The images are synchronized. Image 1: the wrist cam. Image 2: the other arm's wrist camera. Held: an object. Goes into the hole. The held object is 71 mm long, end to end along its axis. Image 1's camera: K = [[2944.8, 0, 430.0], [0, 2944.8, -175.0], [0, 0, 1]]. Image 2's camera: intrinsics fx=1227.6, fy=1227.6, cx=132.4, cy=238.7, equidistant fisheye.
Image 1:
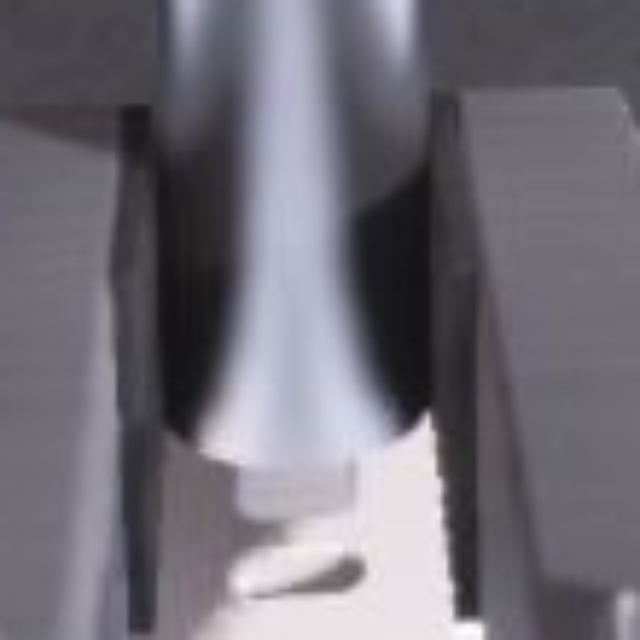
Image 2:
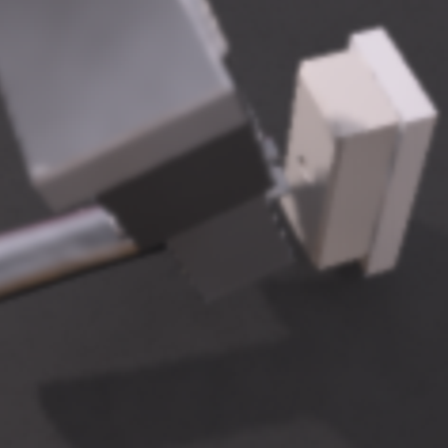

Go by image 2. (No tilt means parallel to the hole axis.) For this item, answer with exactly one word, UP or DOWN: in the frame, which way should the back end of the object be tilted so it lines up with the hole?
UP
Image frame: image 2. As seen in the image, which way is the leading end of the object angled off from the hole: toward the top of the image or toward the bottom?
top
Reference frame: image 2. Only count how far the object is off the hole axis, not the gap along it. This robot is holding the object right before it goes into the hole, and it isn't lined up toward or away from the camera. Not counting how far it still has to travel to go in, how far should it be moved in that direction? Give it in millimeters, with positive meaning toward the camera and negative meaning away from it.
+1.1 mm
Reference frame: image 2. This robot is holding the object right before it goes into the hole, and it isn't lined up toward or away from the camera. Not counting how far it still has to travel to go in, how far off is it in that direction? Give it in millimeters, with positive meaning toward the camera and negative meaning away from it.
-1.1 mm
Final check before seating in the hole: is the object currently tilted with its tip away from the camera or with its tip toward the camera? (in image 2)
It is tilted with its tip 3.9° toward the camera.
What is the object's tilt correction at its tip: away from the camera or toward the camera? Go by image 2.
The tip needs 3.9° away from the camera.
